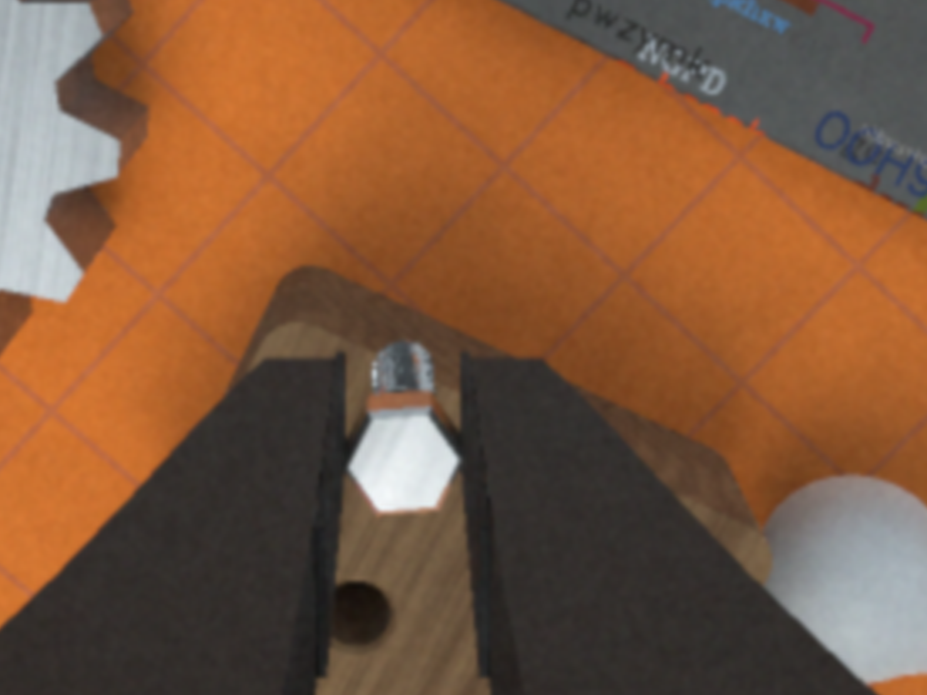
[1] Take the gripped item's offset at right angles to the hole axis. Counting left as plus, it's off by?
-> -4.0 mm
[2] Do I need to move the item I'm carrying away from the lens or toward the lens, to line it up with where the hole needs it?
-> I need to move it away from the lens.
